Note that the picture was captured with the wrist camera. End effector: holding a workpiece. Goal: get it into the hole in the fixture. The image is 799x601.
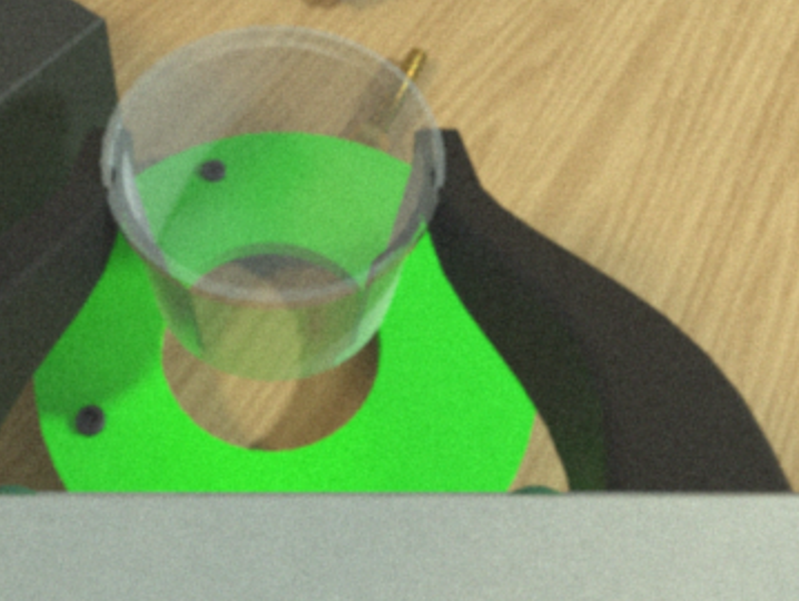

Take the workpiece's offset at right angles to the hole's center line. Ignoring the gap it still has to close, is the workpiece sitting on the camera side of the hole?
Yes

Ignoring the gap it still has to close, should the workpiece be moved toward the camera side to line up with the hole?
No
